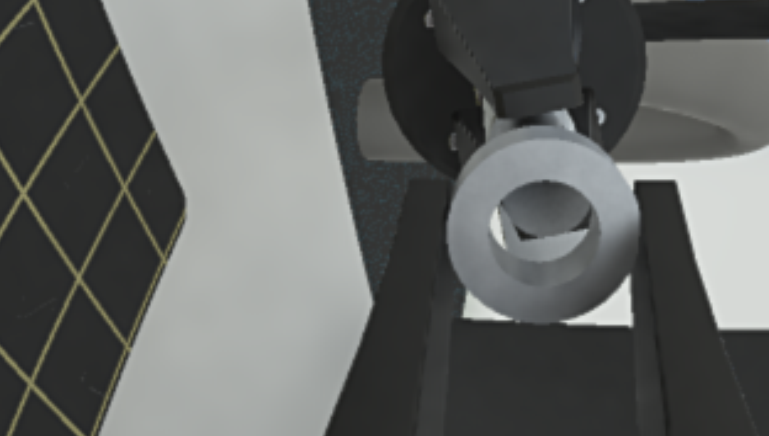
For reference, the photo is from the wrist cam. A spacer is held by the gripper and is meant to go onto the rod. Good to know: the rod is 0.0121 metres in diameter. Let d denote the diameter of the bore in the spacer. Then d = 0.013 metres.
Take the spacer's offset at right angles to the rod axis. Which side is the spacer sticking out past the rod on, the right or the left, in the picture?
left
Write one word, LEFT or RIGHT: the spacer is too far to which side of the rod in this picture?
LEFT
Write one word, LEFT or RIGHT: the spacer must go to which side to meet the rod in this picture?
RIGHT
